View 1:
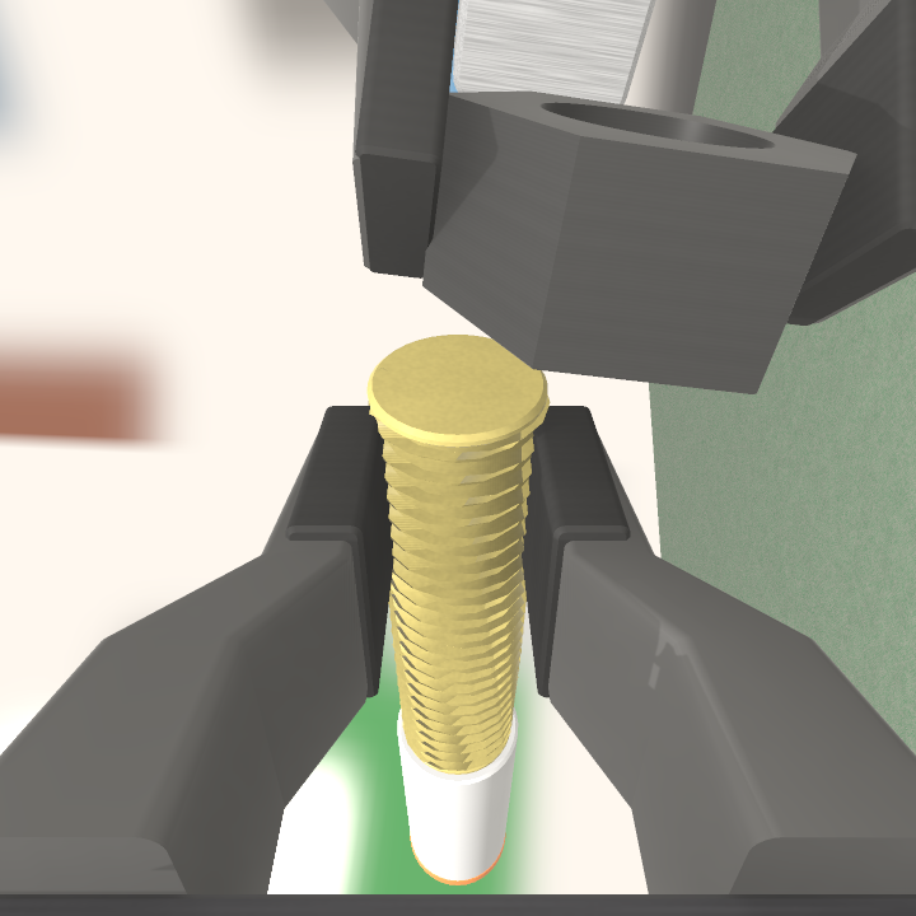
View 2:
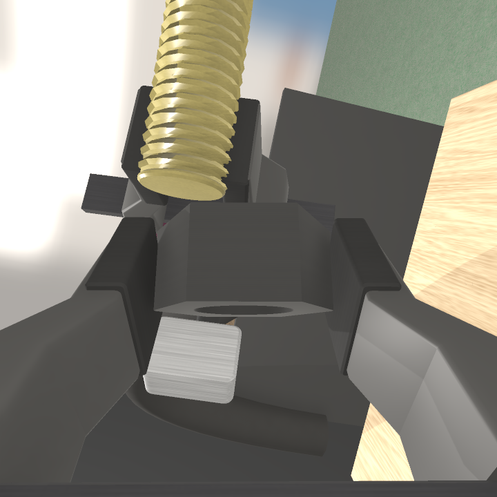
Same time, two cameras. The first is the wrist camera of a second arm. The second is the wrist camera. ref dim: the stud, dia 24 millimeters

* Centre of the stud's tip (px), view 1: (457, 379)
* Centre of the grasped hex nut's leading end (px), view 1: (606, 310)
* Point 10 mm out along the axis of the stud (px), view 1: (457, 309)
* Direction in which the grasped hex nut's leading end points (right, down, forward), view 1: [-0.13, 0.83, 0.54]
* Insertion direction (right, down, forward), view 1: [0.00, 0.74, 0.67]
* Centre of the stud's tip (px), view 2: (181, 189)
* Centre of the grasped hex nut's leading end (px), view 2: (244, 230)
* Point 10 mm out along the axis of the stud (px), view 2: (175, 226)
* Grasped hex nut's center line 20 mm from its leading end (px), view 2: (243, 309)
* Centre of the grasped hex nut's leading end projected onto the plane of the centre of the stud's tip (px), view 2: (248, 196)
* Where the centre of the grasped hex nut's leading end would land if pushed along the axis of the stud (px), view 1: (596, 372)
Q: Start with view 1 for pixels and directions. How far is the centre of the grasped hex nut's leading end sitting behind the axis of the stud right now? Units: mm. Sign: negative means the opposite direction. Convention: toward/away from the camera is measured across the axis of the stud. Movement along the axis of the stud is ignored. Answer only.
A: 4
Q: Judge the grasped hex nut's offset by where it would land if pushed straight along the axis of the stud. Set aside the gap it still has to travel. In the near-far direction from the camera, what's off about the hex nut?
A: It's too far from the camera.
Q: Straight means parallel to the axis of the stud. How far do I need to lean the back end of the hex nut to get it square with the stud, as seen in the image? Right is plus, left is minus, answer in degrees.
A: -6°
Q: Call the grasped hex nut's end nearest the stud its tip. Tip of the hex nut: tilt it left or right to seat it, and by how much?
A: Right by 6°
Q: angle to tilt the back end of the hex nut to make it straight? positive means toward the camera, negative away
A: +10°
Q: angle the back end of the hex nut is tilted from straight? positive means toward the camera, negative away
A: -10°
